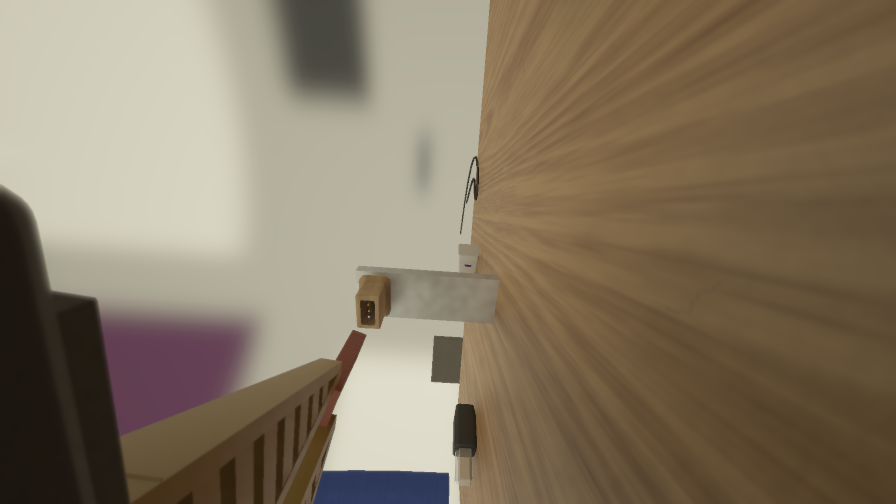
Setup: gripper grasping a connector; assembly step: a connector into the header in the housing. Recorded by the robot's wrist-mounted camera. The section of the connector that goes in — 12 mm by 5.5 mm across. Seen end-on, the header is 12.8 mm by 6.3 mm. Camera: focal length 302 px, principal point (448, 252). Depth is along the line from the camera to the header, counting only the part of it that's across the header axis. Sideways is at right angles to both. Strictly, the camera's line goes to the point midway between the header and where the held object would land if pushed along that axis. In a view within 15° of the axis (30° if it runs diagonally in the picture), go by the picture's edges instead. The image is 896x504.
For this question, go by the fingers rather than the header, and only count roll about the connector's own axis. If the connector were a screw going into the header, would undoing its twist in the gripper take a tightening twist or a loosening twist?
It would take a loosening twist of 13 degrees.
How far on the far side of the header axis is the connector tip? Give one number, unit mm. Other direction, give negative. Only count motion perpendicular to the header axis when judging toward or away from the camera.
0.1
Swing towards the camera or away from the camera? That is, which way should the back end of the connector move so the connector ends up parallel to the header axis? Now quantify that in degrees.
Away, 6°
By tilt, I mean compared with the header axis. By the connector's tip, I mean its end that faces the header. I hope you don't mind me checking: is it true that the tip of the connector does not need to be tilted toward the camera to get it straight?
No
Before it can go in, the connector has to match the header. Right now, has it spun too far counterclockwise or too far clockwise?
clockwise
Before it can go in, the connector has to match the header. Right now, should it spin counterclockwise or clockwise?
counterclockwise
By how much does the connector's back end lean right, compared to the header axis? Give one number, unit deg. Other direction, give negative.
-2
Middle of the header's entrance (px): (367, 313)
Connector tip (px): (354, 344)
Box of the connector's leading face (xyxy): [342, 328, 367, 359]
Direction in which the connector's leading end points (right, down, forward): [0.00, -0.29, 0.96]
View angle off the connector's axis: 37°
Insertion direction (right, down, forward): [0.01, -0.39, 0.92]
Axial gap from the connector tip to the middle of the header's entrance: 19.9 mm
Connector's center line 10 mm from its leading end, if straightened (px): (346, 364)
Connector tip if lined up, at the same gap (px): (354, 344)
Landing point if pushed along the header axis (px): (368, 313)
